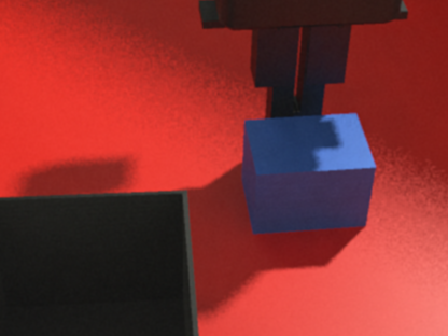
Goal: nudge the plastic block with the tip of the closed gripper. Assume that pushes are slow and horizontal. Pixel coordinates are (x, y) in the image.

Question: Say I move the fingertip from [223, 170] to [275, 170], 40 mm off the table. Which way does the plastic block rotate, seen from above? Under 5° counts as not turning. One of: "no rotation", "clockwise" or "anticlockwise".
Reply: anticlockwise

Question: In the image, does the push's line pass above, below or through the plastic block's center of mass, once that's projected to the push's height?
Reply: Below it

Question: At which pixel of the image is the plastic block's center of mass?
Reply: [305, 173]
